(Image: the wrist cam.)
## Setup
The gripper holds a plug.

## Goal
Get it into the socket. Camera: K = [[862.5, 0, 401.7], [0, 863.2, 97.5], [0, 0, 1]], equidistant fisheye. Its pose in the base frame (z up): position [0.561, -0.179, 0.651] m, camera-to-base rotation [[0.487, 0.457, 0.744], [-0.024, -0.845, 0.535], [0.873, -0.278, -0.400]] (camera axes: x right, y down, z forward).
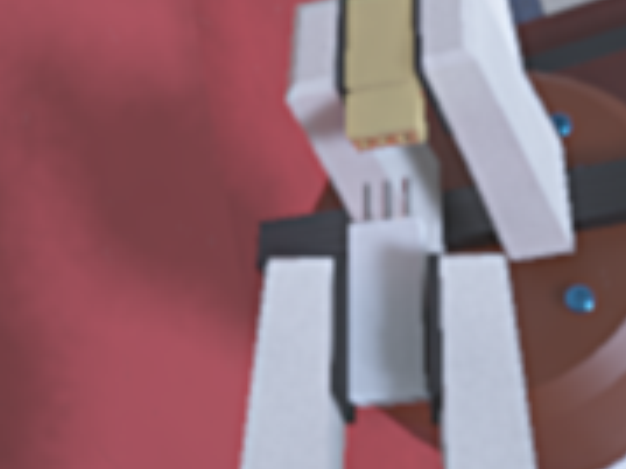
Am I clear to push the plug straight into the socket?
Yes. It's lined up and straight, so guide it straight in.

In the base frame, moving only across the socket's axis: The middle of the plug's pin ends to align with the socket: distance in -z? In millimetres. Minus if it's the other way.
0

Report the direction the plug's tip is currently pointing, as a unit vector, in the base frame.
[0.00, 1.00, 0.00]

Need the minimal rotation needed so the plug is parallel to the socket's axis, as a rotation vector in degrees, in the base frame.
[0, 0, 0]

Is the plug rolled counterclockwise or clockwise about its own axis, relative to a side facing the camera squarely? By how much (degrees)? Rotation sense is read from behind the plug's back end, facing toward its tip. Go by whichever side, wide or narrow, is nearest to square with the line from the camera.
Unclear from this view: somewhere between 3° counterclockwise and 36° counterclockwise. A closer look or another angle would help.

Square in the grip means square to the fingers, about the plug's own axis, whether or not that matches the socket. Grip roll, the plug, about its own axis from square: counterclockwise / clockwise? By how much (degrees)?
Unclear from this view: probably between 7° clockwise and 27° counterclockwise. A closer look or another angle would help.
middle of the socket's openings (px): (385, 141)
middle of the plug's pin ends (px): (386, 181)
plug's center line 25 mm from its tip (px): (390, 379)
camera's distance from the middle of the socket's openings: 11.0 cm
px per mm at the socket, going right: 7.8
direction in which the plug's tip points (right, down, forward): [-0.02, -0.85, 0.53]
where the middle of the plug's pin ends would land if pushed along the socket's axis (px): (386, 140)
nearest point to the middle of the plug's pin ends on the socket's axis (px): (386, 182)
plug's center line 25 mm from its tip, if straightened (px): (391, 379)
